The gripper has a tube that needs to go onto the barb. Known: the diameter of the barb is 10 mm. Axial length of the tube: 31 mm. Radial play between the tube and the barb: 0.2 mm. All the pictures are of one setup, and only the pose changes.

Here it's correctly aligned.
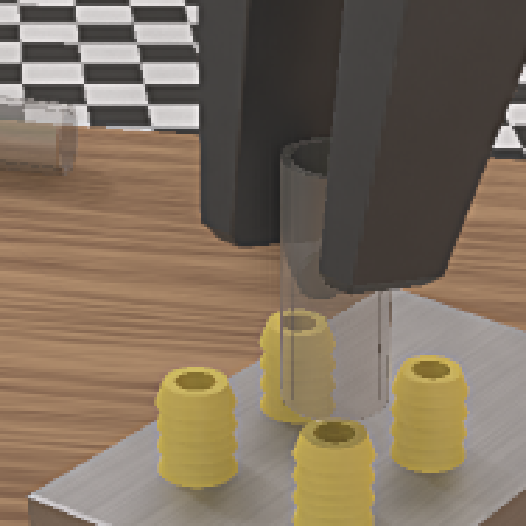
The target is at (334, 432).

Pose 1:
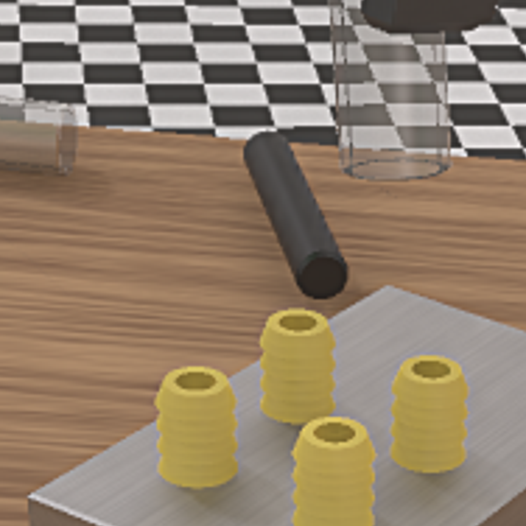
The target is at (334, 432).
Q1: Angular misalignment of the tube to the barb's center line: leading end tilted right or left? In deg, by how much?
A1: 5 deg right
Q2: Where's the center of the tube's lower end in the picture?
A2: (396, 169)
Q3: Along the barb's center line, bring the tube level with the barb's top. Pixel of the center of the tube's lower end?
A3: (389, 401)

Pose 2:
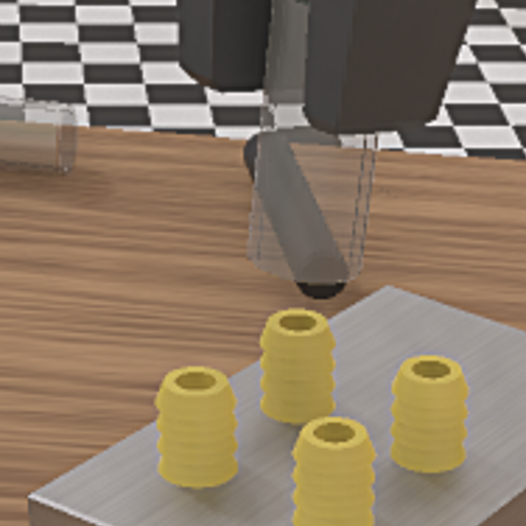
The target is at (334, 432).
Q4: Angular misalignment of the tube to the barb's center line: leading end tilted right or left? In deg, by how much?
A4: 6 deg left
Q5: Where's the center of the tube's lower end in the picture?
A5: (304, 263)
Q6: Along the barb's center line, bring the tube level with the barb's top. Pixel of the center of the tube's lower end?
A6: (303, 447)

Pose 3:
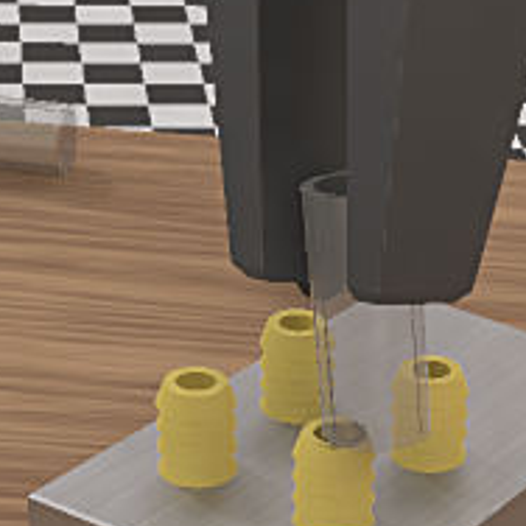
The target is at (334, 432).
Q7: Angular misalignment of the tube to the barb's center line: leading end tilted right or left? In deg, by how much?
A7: 5 deg right
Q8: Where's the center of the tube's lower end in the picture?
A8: (378, 433)
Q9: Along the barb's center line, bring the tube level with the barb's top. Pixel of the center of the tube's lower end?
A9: (377, 442)

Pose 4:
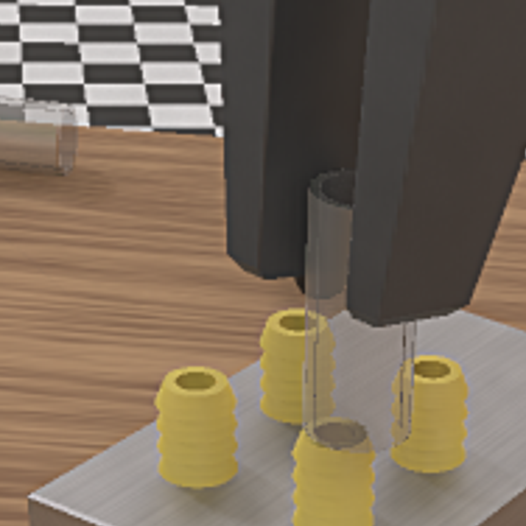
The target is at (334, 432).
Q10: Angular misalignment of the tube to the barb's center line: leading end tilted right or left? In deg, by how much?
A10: 1 deg left
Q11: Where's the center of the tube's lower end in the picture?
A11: (357, 428)
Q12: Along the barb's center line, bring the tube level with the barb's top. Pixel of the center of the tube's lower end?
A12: (356, 441)

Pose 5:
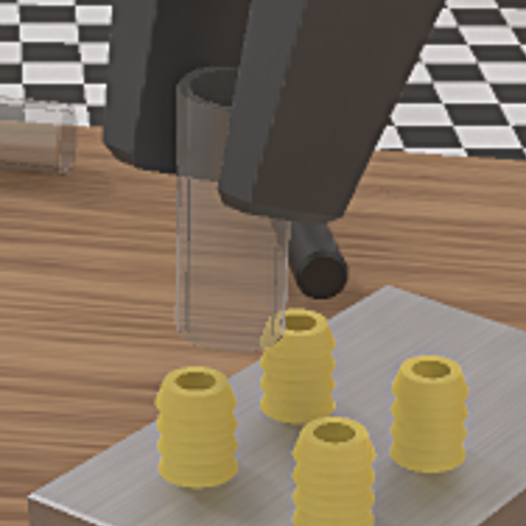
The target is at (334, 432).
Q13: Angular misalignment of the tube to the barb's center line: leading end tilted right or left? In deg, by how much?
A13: 2 deg left
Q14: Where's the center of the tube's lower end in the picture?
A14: (230, 327)
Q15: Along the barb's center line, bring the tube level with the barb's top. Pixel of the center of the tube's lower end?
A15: (231, 403)

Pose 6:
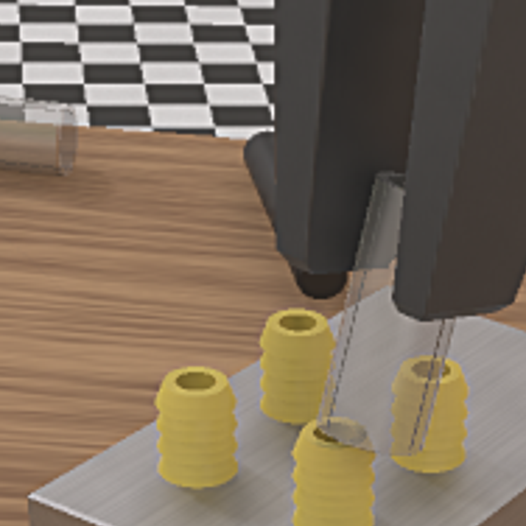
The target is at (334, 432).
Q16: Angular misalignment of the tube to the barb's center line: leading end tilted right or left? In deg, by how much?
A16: 12 deg left
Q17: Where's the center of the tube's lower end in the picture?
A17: (369, 437)
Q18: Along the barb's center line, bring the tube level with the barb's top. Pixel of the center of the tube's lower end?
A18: (369, 451)

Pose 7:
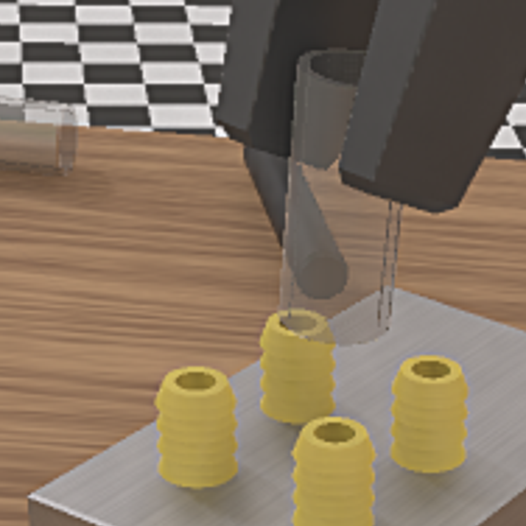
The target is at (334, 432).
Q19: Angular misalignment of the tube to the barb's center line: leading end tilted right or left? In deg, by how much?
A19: 4 deg left
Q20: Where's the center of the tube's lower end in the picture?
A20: (334, 320)
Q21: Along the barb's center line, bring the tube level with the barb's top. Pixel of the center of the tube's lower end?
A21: (332, 439)
